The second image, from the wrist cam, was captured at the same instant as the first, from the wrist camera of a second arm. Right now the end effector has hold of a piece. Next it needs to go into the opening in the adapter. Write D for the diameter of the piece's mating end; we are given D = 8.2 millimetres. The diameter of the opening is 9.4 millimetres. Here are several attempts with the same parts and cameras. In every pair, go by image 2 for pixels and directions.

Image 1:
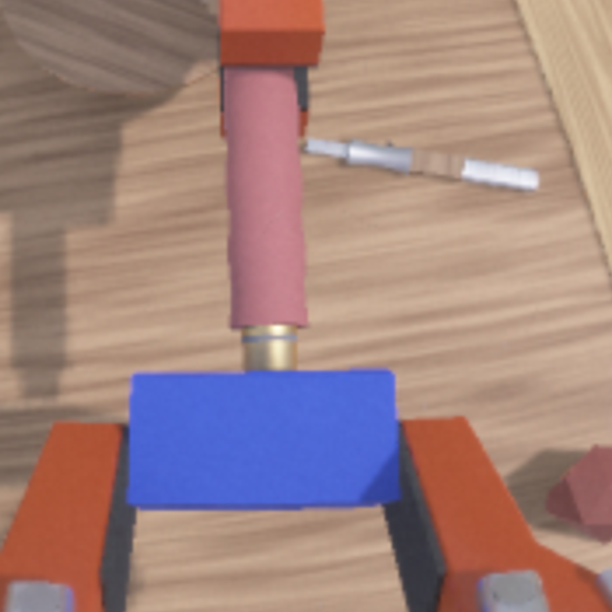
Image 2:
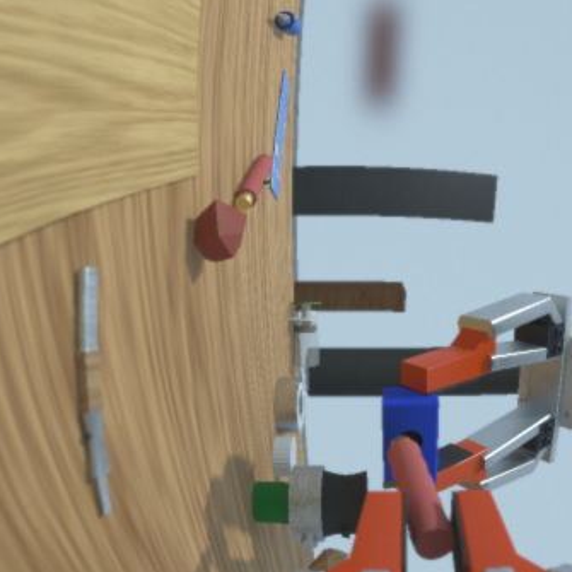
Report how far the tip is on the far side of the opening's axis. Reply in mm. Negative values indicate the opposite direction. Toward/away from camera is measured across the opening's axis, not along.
0.5

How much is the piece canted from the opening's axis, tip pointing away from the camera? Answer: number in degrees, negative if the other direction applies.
-1
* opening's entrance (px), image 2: (410, 441)
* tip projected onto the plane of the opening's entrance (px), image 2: (401, 442)
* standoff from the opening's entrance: 2.6 mm

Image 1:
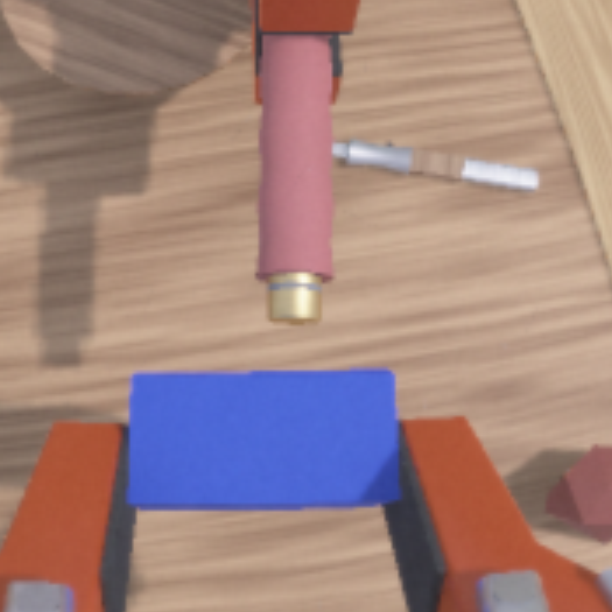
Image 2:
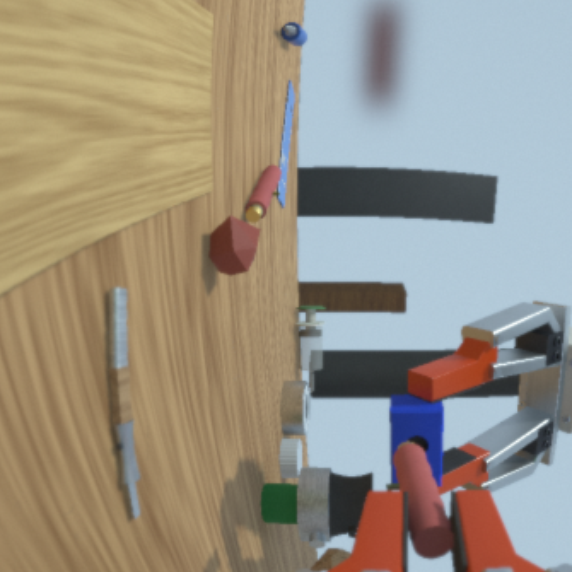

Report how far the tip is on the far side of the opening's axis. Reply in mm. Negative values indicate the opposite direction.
-3.4

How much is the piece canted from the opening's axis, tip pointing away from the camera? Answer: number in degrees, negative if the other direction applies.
2
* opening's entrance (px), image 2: (417, 446)
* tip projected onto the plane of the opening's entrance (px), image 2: (407, 438)
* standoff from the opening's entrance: 10.4 mm

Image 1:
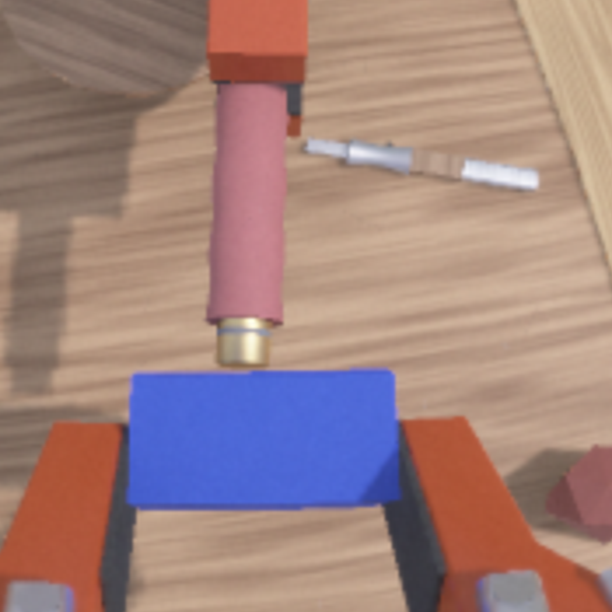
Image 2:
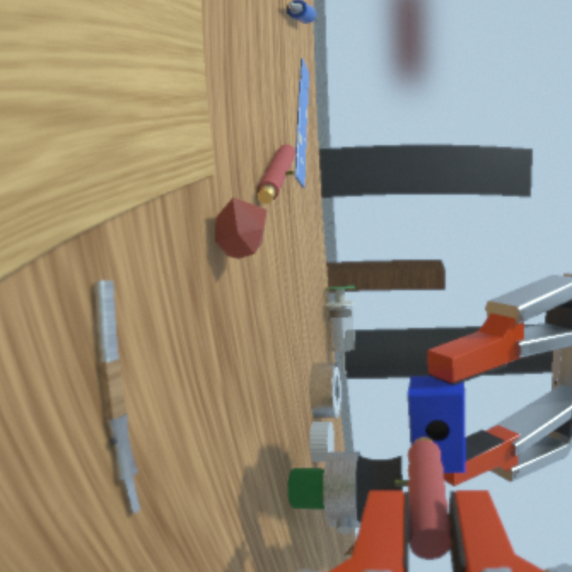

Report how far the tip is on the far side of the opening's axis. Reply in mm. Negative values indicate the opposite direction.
5.1

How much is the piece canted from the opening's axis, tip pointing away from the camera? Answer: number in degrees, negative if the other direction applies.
3
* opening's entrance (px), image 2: (437, 430)
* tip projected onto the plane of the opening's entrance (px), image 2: (423, 441)
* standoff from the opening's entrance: 3.9 mm
